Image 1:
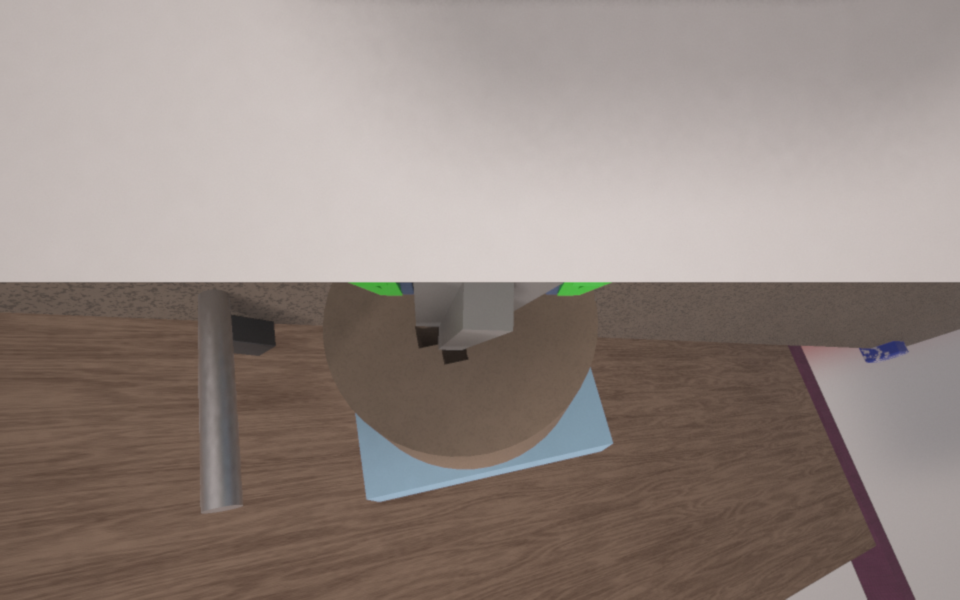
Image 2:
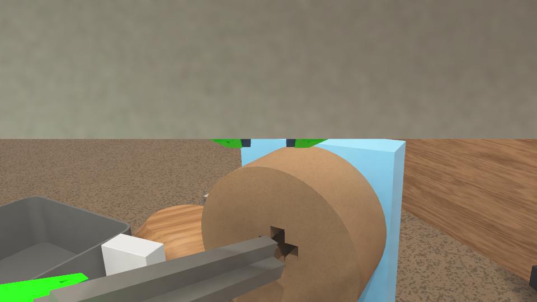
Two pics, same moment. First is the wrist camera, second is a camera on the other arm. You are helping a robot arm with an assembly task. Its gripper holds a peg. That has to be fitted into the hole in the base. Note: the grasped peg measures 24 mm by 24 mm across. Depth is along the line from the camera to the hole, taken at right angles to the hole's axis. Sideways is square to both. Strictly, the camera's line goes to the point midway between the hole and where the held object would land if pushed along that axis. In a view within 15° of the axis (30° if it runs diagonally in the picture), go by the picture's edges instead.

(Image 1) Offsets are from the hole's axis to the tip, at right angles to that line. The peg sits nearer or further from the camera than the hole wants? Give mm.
Further, 1.4 mm.

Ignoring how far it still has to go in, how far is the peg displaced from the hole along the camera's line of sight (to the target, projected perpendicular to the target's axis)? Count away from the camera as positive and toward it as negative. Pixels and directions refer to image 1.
+1.4 mm

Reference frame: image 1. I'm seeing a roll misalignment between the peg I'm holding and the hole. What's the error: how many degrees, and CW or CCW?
13° CW

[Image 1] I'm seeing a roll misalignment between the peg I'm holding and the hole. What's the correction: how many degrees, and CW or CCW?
13° CCW

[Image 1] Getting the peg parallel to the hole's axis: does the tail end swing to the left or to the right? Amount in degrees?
left, 4°

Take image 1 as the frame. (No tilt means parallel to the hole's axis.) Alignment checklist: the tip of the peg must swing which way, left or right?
right

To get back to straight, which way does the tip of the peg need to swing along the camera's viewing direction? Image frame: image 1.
Toward the camera

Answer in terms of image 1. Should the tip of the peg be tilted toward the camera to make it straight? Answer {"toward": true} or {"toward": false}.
{"toward": true}

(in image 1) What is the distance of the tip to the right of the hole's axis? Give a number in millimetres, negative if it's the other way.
1.4

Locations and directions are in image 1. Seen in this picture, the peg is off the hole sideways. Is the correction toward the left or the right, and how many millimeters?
Toward the left, 1.4 mm
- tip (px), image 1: (450, 315)
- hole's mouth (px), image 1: (449, 330)
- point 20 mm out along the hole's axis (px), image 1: (445, 311)
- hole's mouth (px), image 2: (277, 248)
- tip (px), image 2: (265, 259)
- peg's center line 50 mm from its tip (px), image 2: (195, 283)
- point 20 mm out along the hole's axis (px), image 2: (258, 266)
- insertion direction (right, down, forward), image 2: [0.52, -0.25, 0.81]
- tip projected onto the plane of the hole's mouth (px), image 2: (275, 249)
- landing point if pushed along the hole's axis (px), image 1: (452, 326)
